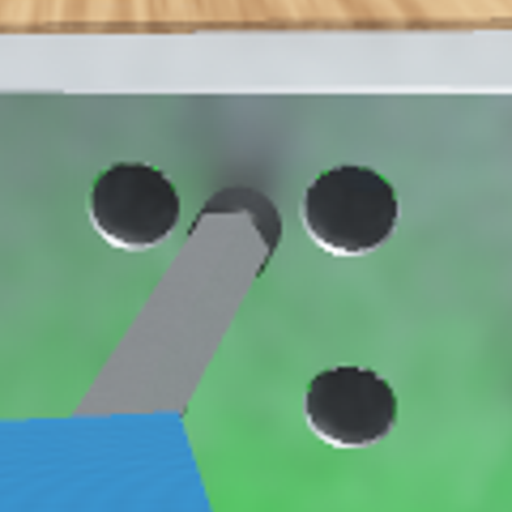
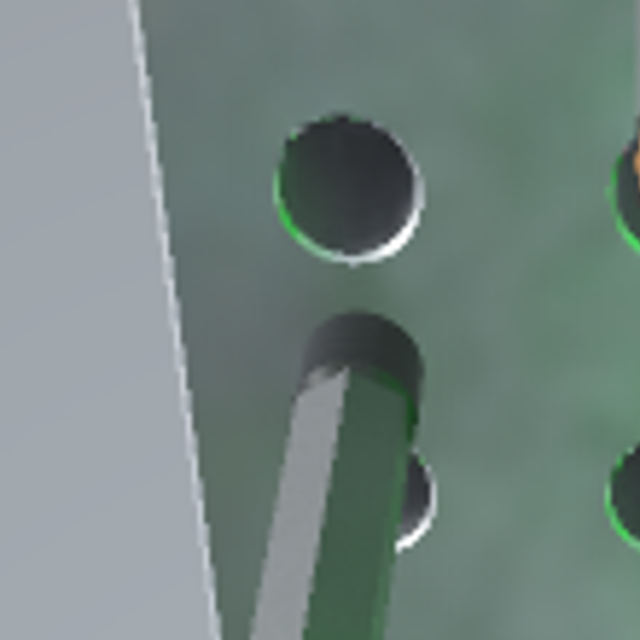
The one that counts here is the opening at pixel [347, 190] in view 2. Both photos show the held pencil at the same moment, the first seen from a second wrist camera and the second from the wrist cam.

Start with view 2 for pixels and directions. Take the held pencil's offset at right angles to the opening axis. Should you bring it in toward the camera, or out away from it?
In toward the camera
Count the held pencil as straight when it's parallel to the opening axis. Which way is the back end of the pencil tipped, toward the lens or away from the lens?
Away from the lens
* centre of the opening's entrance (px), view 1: [350, 210]
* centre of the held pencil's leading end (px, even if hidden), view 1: [242, 222]
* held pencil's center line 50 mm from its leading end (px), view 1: [136, 401]
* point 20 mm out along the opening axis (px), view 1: [333, 276]
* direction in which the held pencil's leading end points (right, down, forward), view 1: [0.33, -0.37, 0.87]
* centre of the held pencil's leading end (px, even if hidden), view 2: [364, 361]
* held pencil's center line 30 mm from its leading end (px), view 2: [325, 598]
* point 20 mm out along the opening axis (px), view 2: [326, 324]
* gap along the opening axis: 2.9 mm
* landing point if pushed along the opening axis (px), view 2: [367, 342]
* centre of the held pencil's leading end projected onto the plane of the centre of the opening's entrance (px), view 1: [245, 214]
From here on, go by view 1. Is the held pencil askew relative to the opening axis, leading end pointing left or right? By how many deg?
right, 3°
